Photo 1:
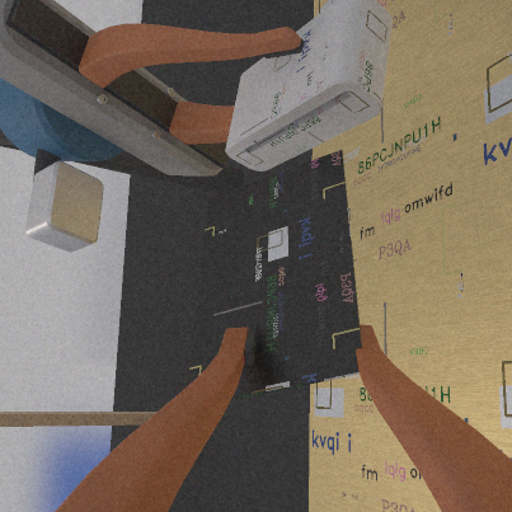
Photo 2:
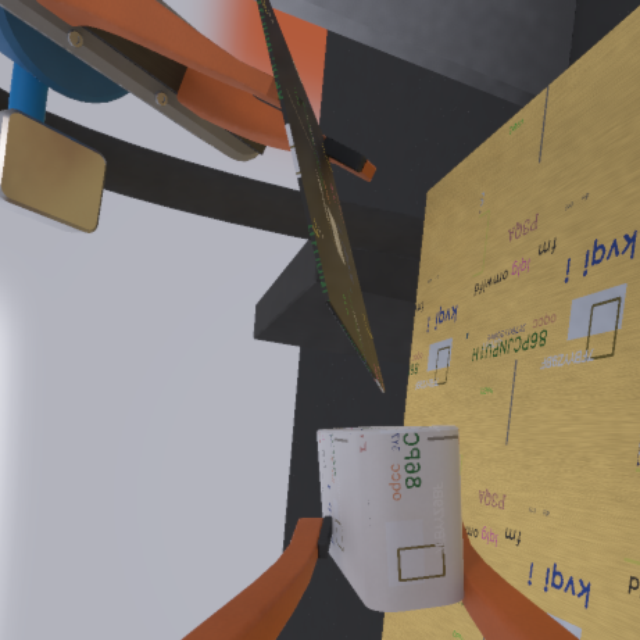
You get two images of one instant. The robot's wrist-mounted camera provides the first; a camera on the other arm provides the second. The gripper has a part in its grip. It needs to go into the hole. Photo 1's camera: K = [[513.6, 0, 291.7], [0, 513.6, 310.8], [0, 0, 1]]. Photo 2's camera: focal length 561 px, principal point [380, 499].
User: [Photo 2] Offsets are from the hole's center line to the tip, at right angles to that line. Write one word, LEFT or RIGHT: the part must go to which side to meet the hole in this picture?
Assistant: LEFT

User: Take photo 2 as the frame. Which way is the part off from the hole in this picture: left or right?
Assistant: right

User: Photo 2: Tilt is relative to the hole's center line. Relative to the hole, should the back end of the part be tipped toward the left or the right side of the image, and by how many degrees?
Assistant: Toward the right side, 9 degrees

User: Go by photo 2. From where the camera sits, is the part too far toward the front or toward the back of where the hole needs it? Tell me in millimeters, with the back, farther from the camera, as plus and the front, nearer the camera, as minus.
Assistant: -7.5 mm

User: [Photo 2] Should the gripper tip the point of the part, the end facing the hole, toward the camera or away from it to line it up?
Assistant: Away from it
